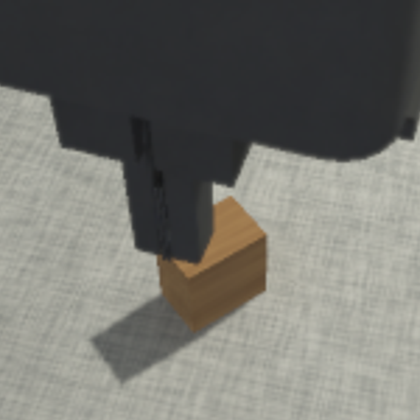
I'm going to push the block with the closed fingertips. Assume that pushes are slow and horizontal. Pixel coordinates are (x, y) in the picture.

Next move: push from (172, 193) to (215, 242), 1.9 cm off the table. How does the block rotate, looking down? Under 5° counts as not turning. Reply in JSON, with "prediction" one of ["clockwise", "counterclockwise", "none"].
{"prediction": "clockwise"}
